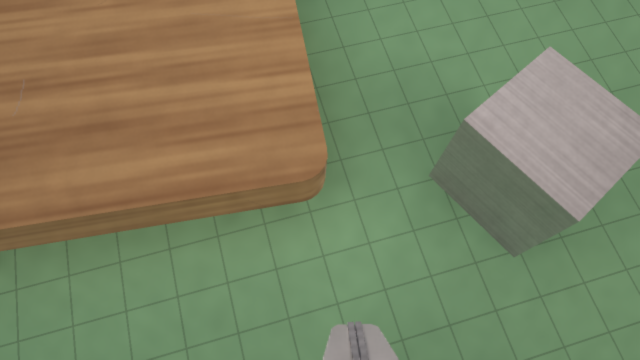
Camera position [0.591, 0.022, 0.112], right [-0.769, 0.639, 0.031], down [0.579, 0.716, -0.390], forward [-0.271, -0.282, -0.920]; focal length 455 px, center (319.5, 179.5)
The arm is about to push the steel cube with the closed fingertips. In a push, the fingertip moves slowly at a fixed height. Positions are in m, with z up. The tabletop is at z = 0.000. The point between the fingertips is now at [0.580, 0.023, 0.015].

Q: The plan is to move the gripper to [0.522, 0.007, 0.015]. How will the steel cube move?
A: It slides, and turns clockwise by about 25° (seen from above).

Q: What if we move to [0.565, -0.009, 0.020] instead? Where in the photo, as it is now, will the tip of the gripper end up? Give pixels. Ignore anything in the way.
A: [309, 175]

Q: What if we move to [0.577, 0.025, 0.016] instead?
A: [370, 335]
